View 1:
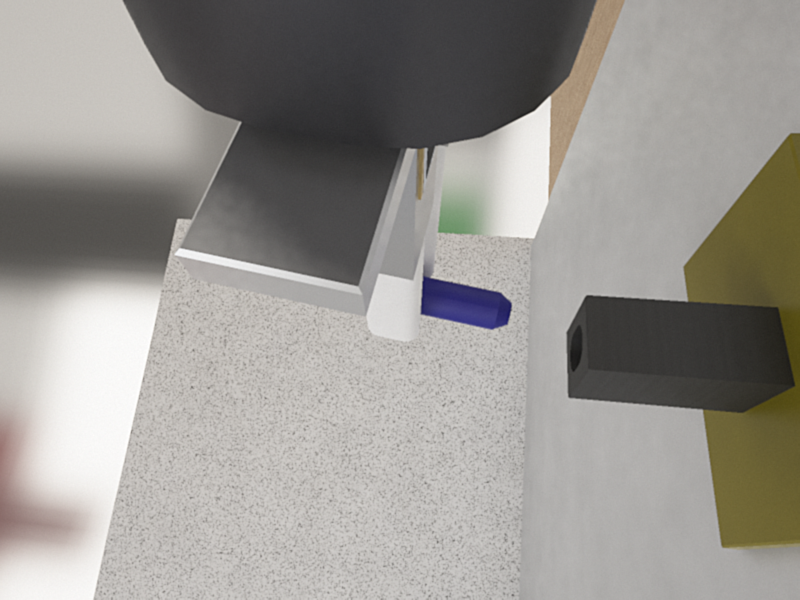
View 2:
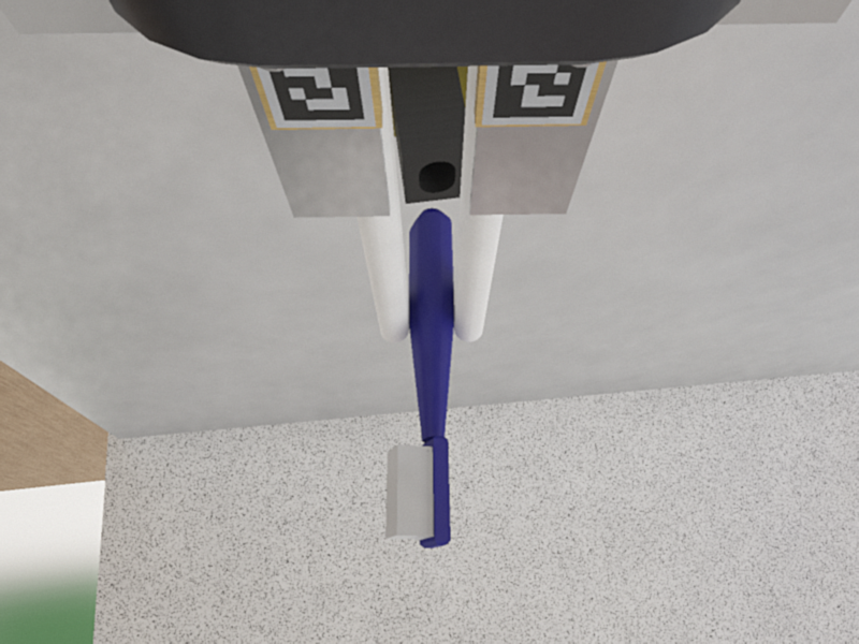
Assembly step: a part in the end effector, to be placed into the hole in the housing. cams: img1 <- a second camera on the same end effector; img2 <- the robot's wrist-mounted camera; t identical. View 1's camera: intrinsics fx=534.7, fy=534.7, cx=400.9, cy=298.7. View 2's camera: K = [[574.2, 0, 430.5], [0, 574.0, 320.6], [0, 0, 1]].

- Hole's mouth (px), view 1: [576, 348]
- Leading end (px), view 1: [509, 314]
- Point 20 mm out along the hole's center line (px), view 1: [510, 343]
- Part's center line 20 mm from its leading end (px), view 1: [444, 300]
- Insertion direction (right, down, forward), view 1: [0.99, 0.07, -0.11]
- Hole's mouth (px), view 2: [437, 177]
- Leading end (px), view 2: [430, 217]
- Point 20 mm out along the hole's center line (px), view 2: [445, 227]
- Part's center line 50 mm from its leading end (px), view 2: [432, 366]
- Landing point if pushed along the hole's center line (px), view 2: [421, 160]
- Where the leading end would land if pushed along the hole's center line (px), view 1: [582, 319]
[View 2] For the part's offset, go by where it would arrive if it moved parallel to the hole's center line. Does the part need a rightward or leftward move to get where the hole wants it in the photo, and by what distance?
Rightward, 4.4 mm
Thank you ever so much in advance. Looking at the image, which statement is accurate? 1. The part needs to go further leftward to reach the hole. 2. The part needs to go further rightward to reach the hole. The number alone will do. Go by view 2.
2
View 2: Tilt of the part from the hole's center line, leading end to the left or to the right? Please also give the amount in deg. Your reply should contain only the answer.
Right, 7°
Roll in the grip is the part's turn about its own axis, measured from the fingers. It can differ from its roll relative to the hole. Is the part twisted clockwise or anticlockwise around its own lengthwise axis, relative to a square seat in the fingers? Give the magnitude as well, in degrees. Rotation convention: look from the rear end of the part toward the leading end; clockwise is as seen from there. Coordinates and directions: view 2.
Clockwise, 21°
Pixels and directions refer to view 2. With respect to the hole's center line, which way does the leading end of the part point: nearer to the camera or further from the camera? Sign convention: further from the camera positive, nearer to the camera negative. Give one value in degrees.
5
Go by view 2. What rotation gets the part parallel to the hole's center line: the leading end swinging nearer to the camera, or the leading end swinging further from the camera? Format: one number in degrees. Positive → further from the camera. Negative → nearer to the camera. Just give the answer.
-5
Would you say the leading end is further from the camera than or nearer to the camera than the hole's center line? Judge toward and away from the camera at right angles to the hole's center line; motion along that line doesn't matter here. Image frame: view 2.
Nearer
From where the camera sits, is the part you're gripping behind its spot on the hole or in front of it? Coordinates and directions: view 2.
In front
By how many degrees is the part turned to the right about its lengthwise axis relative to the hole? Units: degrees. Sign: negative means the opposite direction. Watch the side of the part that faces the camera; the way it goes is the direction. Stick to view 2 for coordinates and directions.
21
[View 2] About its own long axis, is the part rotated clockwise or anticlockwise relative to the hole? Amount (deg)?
Clockwise, 21°
